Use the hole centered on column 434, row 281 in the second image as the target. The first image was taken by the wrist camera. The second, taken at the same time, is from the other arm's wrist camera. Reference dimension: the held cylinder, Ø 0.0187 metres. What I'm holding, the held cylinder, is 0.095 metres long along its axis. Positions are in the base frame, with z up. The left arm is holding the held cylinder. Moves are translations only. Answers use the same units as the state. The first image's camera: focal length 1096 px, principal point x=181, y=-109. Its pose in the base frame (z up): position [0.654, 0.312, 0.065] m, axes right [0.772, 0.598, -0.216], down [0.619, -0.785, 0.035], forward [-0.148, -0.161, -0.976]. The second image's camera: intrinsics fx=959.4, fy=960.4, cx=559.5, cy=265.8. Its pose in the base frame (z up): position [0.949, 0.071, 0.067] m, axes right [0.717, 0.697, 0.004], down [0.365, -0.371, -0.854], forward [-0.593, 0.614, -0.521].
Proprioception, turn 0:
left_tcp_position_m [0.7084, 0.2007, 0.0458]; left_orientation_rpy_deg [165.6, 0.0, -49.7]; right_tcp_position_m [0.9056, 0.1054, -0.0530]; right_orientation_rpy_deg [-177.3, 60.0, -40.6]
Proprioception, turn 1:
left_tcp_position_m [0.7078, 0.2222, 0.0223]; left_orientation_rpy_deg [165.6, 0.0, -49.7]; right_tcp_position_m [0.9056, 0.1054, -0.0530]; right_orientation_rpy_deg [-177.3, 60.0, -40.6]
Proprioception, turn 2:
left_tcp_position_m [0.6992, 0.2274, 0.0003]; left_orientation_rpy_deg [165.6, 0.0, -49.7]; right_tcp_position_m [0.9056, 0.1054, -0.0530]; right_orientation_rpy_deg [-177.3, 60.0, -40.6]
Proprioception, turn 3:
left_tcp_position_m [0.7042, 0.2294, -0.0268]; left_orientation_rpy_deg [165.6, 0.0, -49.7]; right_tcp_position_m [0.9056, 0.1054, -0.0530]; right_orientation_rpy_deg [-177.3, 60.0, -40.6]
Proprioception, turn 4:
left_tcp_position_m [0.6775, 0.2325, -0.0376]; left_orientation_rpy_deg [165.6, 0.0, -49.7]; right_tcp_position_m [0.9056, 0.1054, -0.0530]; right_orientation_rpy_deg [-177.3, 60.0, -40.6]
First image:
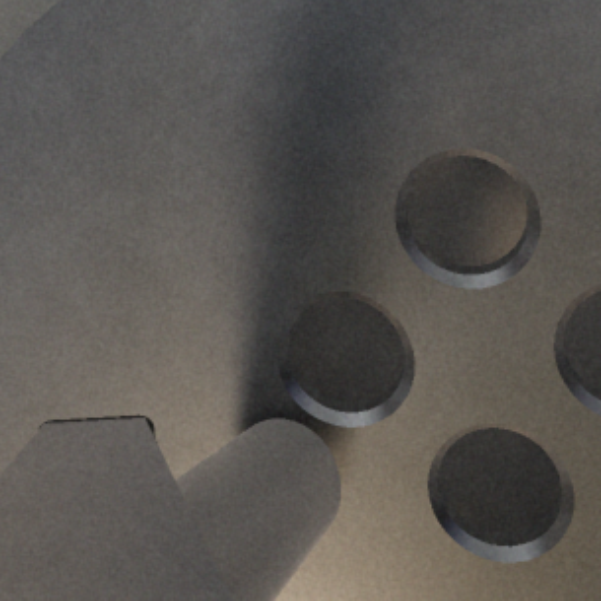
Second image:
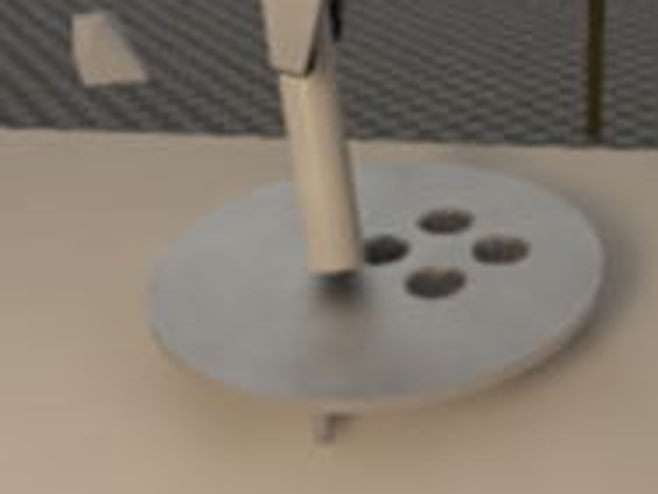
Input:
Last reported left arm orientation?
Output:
[165.6, 0.0, -49.7]

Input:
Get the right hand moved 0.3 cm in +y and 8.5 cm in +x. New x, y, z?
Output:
[0.9906, 0.1084, -0.0530]

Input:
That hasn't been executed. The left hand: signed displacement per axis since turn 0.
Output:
[-0.0309, 0.0318, -0.0834]
